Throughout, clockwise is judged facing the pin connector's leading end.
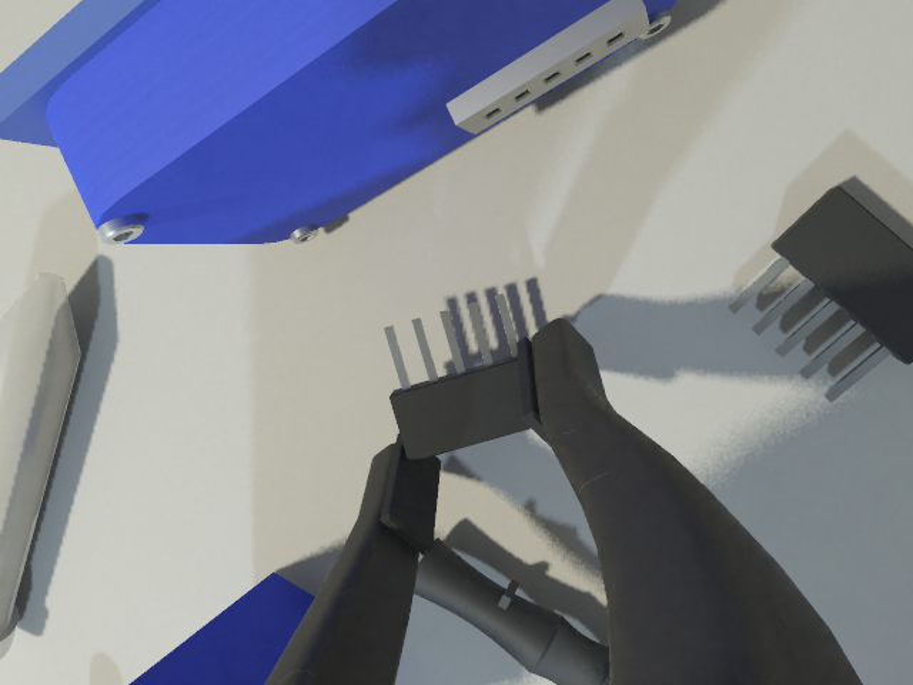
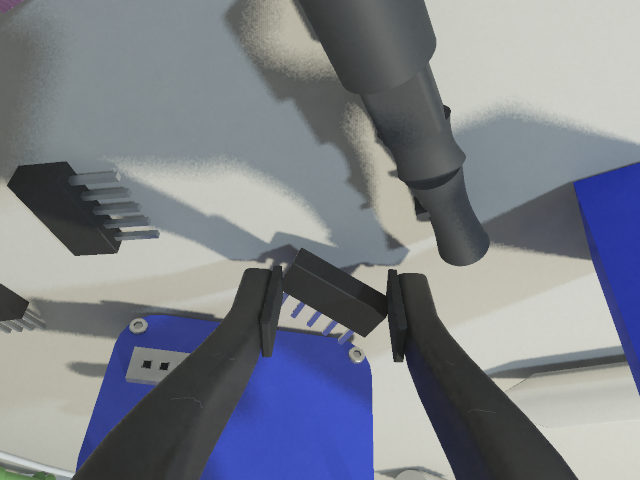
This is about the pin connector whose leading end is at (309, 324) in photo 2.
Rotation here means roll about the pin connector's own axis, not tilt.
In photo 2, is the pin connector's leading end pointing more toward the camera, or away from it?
away
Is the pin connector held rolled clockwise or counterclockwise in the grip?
counterclockwise
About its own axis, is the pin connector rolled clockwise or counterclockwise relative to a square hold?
counterclockwise
